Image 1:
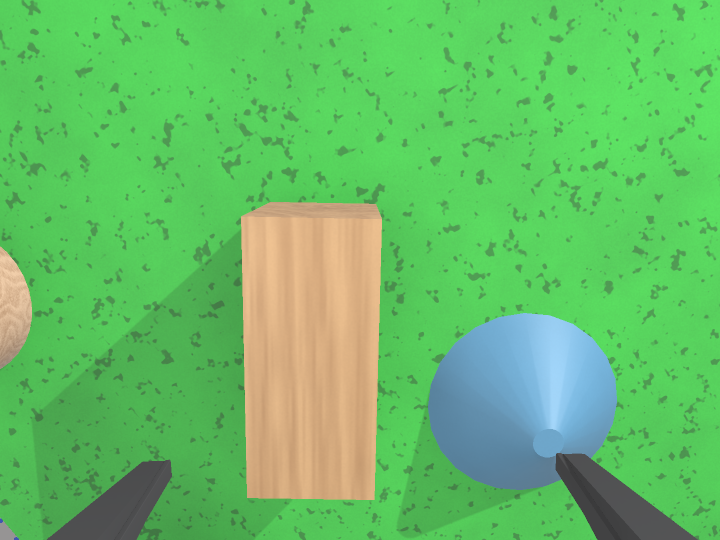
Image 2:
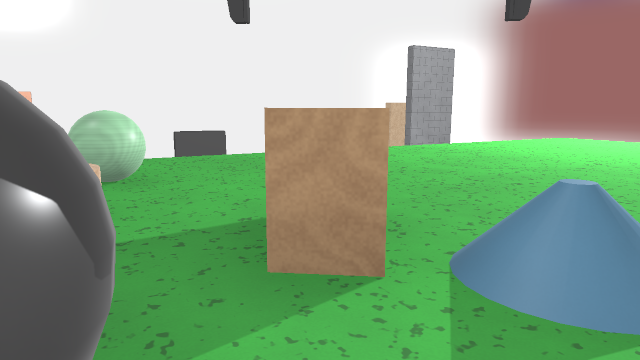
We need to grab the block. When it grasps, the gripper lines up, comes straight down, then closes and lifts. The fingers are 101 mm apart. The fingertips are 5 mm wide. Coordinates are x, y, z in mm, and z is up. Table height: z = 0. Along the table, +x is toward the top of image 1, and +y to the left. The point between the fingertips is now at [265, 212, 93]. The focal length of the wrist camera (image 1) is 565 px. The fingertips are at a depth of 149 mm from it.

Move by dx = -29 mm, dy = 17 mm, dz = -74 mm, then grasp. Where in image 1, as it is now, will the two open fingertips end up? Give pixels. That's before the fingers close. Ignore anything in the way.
[192, 434] and [444, 430]

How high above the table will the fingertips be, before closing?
19 mm

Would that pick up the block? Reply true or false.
true

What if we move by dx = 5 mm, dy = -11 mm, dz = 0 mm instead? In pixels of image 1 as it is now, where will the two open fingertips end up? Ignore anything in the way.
[211, 451] and [597, 444]

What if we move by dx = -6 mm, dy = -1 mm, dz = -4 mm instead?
[180, 479] and [551, 473]
